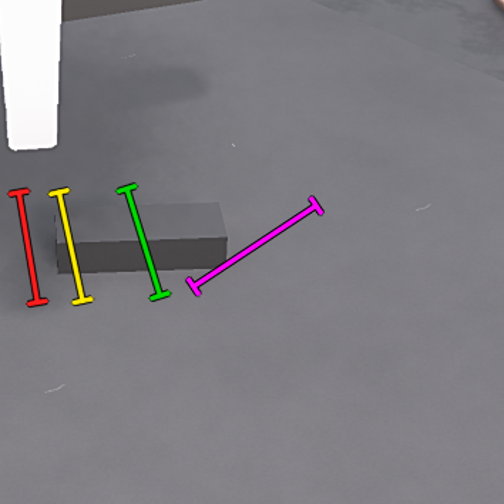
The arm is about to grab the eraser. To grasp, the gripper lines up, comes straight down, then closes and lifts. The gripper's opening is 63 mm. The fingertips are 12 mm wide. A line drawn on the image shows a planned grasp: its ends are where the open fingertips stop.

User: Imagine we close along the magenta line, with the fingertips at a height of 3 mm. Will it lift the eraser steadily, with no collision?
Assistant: No
